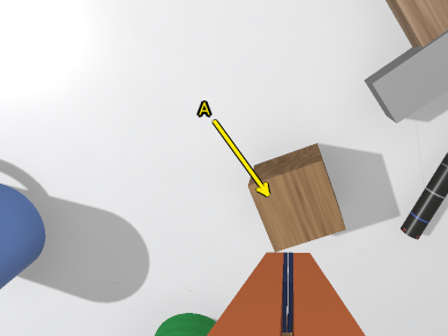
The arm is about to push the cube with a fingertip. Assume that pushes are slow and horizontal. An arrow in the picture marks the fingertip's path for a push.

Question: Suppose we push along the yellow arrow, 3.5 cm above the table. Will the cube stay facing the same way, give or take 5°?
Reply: No
